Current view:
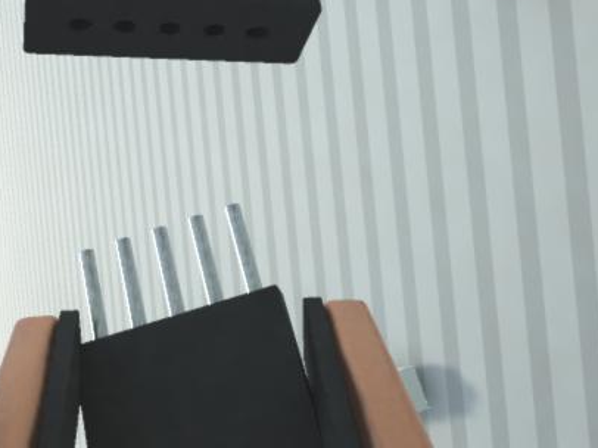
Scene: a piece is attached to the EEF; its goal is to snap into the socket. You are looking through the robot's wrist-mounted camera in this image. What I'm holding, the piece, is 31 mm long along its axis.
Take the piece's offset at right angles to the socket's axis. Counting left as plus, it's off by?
2.3 mm

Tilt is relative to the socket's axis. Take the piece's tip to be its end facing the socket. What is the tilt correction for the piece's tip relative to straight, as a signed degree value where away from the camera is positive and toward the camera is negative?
+5.0°

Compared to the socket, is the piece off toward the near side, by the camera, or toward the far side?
Toward the far side, 31.6 mm.

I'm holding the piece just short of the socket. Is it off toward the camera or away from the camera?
It's off away from the camera.

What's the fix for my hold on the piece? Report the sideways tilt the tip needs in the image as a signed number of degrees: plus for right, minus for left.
10.5°

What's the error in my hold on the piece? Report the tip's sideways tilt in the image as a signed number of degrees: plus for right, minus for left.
-10.5°
